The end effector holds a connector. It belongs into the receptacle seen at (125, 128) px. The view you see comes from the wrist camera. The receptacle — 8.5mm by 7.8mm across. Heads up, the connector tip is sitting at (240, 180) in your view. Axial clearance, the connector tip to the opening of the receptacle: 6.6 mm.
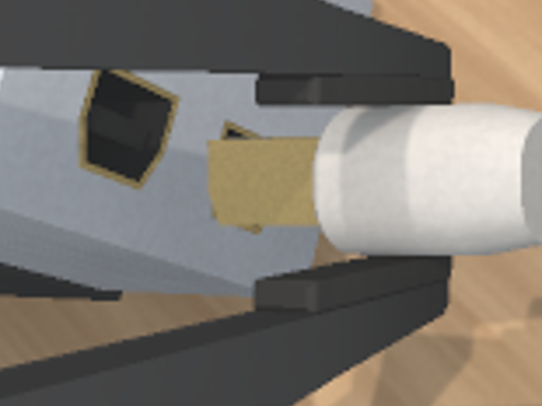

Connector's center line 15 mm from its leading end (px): (388, 179)

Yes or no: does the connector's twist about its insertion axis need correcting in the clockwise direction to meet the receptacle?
Yes
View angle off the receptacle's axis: 48°

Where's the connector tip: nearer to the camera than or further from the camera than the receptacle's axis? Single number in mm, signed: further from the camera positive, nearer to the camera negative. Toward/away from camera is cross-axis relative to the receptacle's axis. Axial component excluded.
6.0
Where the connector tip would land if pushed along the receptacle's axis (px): (175, 178)

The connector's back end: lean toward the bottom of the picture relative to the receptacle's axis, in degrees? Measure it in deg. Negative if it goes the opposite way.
-1
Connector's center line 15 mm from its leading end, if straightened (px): (394, 183)

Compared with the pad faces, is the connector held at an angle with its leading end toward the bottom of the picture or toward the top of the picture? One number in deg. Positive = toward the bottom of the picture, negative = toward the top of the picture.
2

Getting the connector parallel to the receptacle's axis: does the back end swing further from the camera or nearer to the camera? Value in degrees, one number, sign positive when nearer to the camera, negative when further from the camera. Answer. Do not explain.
-3
